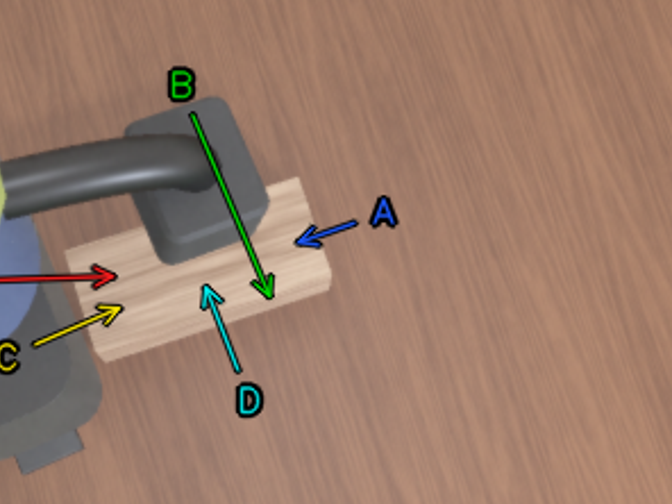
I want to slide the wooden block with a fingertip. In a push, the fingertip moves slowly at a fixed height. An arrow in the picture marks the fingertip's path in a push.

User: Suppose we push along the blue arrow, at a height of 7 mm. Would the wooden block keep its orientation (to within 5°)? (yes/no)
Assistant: yes
